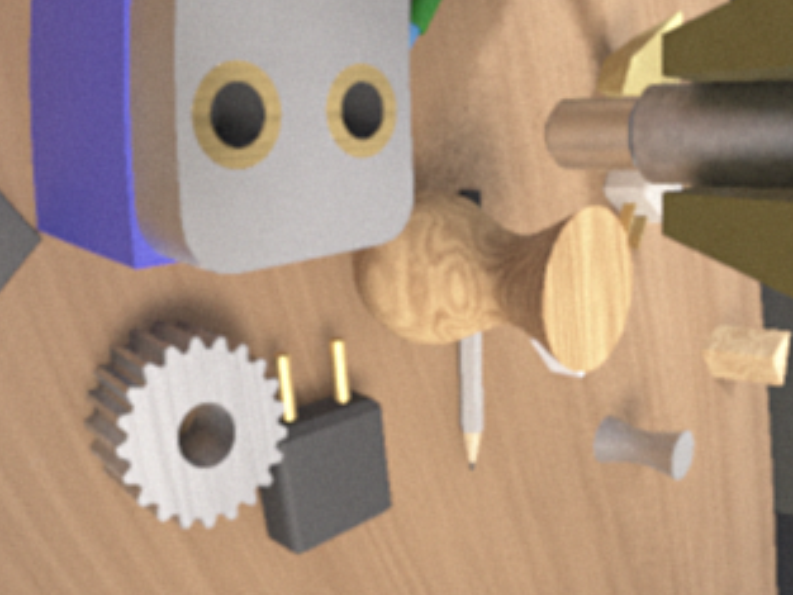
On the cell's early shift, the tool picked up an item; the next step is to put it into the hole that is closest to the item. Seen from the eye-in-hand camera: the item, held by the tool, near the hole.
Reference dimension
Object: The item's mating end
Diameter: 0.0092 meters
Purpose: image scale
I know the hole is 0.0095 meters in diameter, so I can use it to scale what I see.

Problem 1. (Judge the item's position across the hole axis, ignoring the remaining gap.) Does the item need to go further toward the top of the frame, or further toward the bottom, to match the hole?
Further toward the top
